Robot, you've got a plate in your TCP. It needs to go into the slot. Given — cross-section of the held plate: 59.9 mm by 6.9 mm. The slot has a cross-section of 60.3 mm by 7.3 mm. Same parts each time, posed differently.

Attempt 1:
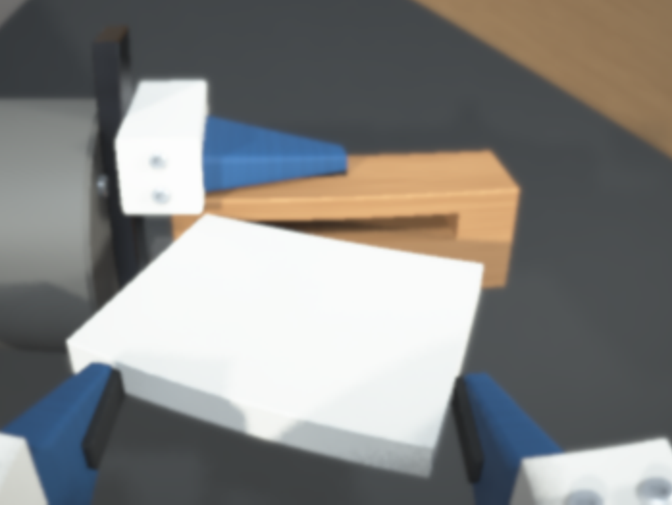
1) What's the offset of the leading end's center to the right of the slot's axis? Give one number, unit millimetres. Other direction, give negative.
0.6

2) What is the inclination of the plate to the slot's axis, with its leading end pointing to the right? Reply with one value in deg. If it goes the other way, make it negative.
23

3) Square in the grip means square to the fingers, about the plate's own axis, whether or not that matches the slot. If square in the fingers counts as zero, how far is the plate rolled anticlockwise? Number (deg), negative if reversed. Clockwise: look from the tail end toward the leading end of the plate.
0

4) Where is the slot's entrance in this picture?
(329, 232)

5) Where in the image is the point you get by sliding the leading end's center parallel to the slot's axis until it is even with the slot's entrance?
(329, 221)

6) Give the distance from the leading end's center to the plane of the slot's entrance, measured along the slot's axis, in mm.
14.2

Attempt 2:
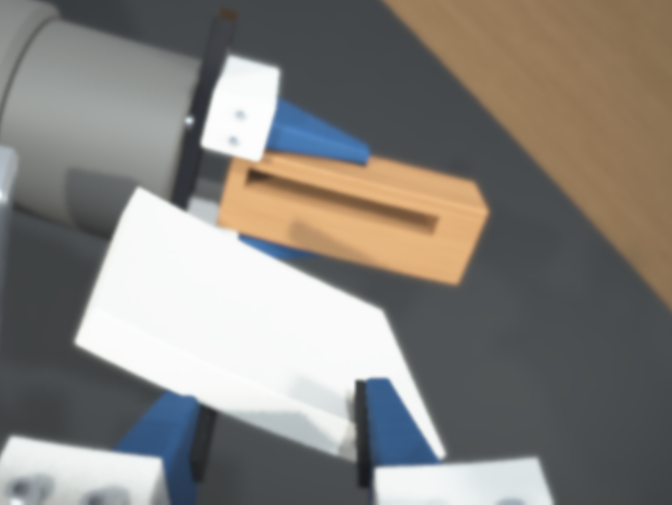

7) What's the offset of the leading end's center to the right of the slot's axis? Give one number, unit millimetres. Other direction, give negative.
-20.6

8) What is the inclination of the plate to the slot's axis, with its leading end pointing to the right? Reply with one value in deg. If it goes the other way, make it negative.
-7

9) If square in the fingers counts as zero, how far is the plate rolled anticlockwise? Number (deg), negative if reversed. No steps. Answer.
-31

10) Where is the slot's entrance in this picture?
(342, 203)

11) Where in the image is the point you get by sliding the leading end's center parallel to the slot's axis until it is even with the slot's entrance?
(275, 159)

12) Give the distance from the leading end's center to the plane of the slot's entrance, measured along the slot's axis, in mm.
60.6

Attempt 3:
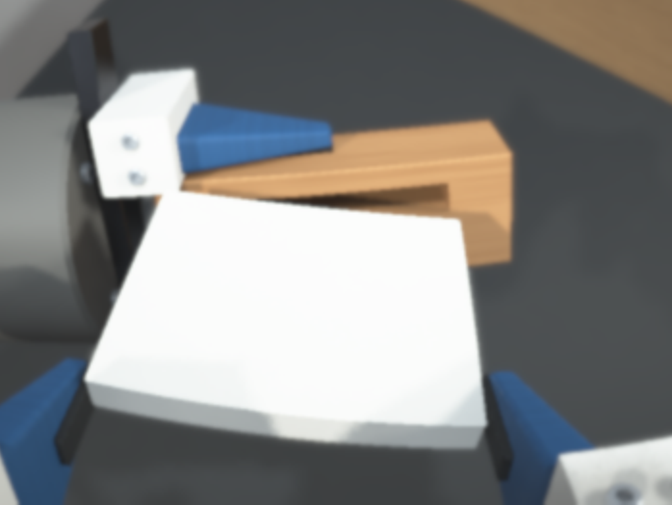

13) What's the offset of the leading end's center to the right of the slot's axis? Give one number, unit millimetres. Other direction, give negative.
-0.6

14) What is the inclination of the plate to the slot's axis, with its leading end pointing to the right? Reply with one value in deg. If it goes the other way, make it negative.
3

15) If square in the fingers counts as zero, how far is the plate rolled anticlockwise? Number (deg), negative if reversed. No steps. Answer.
-3

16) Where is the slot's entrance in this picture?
(313, 209)

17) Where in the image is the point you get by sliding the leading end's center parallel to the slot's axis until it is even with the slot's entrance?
(311, 196)

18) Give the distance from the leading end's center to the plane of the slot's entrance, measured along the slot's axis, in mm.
11.5

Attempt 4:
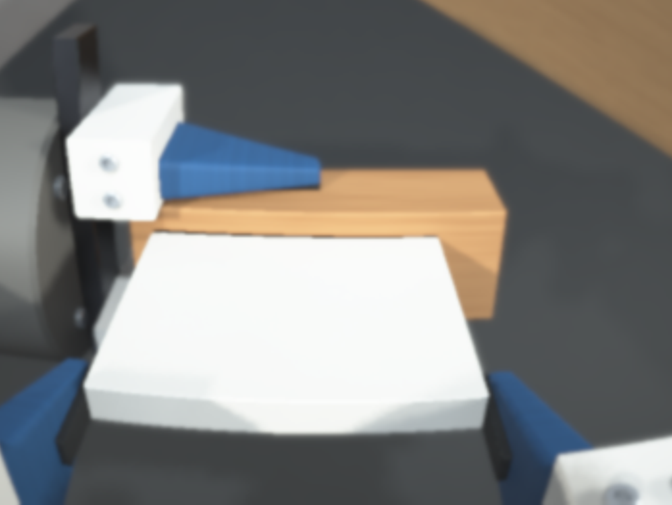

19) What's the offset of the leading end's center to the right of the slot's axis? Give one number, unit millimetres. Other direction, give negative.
0.0

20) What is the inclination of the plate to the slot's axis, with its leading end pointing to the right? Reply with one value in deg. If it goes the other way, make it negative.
-1

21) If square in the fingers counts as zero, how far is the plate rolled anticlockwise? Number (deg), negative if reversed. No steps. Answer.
0

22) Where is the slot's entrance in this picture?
(294, 249)

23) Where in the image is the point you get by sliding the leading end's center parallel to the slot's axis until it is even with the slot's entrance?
(294, 250)

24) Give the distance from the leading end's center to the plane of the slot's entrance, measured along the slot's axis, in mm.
0.7

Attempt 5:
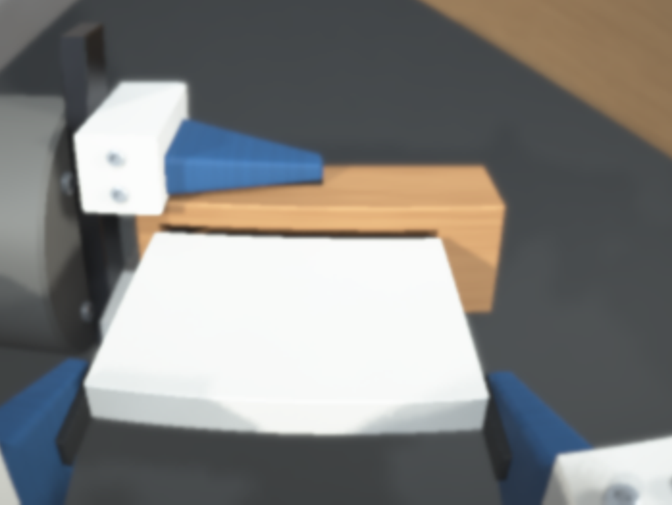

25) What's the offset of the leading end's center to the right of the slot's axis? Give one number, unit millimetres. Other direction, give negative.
0.0

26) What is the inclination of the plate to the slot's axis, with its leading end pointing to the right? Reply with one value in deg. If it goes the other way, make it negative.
0

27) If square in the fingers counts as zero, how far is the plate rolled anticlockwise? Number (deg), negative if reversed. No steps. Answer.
0

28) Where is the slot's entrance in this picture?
(297, 243)

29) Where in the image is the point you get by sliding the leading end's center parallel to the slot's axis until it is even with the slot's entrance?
(297, 243)

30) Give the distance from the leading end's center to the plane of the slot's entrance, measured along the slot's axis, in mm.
3.9

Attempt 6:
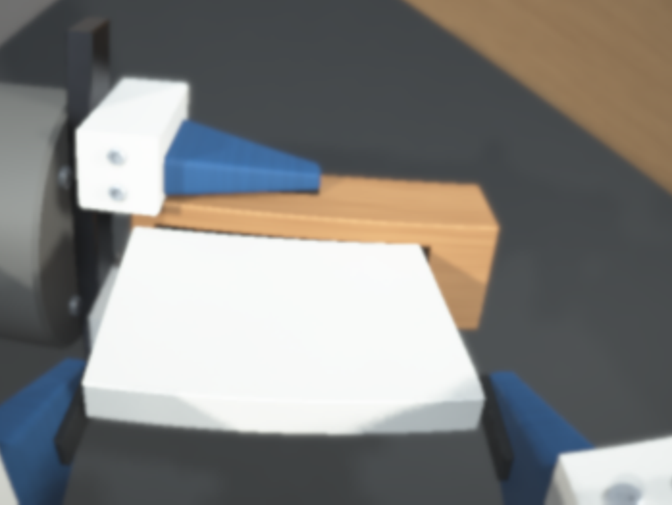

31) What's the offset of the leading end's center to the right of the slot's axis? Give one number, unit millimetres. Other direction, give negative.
-2.9

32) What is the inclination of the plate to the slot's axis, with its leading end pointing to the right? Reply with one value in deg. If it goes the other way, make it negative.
-5

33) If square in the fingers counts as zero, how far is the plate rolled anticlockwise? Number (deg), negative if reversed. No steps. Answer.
-5

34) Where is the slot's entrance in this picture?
(291, 251)

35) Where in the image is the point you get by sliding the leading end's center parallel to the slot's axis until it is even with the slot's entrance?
(278, 244)

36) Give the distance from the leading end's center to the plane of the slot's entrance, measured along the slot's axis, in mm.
3.8

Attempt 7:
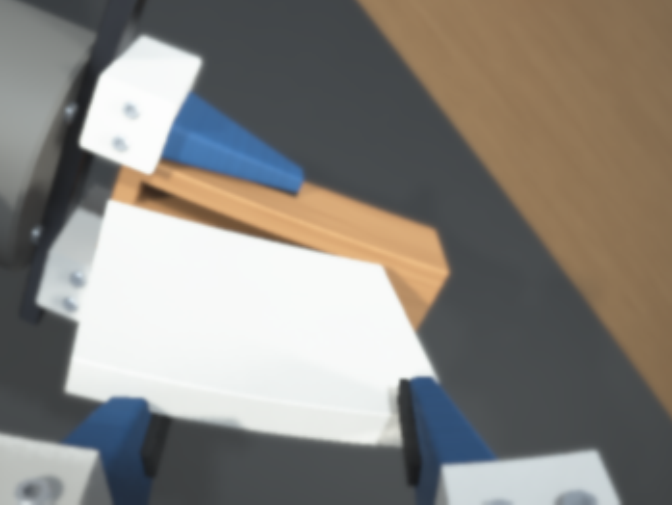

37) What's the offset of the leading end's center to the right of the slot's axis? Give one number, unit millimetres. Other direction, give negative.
-2.6

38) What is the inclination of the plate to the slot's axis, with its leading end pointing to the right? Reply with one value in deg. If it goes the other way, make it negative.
-10

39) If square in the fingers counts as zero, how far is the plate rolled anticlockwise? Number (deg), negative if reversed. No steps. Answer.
-19

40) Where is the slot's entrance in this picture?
(258, 242)

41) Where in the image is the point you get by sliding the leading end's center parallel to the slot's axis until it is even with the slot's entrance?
(251, 223)

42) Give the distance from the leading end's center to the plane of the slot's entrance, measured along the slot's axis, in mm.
12.8

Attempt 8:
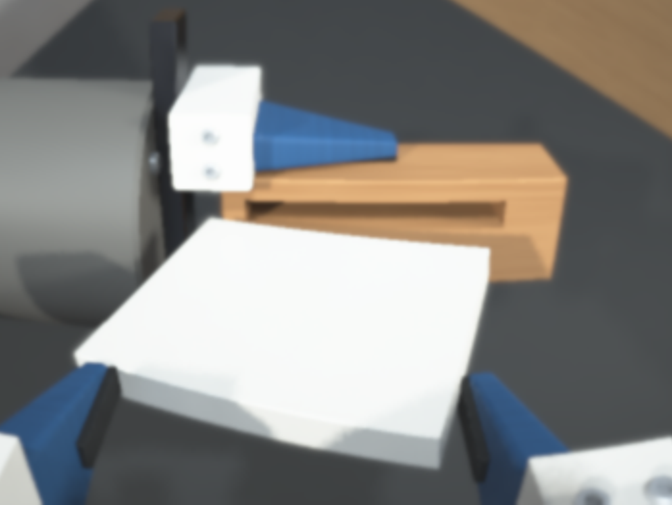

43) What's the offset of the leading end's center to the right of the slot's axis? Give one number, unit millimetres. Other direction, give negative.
-8.1

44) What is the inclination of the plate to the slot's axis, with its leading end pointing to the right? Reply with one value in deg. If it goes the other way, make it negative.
19

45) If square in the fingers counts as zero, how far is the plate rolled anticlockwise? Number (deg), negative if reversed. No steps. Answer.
5

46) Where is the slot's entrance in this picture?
(376, 216)

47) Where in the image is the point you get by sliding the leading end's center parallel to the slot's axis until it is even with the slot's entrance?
(340, 212)

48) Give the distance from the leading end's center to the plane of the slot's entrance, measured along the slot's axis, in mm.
16.5
